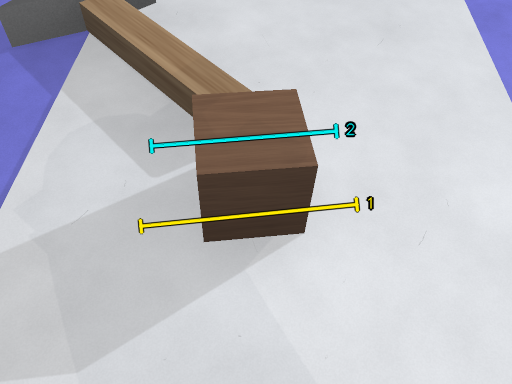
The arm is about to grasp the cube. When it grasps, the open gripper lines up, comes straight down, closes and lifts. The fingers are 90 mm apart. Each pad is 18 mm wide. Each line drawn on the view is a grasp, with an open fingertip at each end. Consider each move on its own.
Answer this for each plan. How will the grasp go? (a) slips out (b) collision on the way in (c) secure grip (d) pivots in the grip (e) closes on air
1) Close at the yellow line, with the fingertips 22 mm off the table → c
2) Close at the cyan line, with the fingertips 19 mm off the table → c
